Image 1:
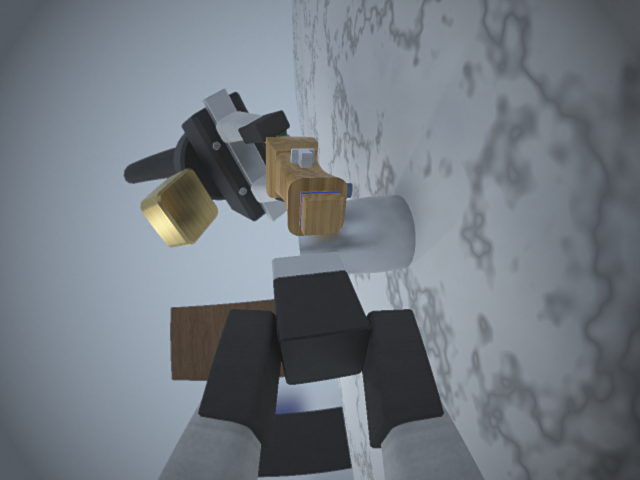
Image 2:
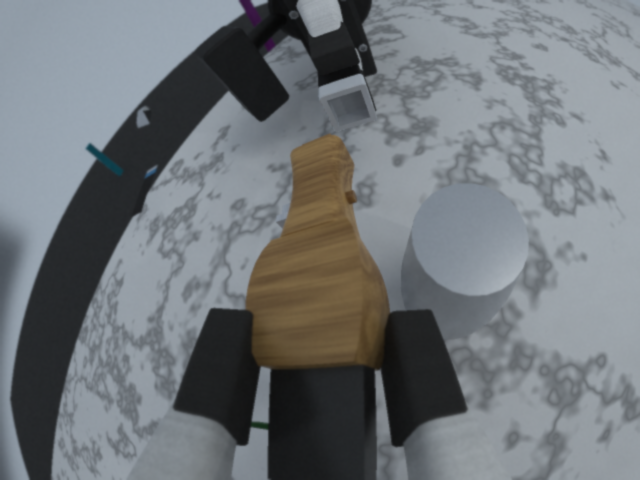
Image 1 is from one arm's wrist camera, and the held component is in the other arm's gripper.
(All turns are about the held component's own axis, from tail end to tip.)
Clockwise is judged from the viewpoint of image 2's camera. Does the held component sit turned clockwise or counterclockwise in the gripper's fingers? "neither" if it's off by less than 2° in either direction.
counterclockwise

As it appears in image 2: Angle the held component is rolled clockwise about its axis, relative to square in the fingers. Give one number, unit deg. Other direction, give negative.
-26

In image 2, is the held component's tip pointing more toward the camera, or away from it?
away

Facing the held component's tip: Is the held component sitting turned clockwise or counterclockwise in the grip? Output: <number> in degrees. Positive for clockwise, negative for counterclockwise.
+26

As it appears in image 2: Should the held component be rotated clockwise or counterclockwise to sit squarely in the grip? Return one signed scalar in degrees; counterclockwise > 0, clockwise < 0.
-26
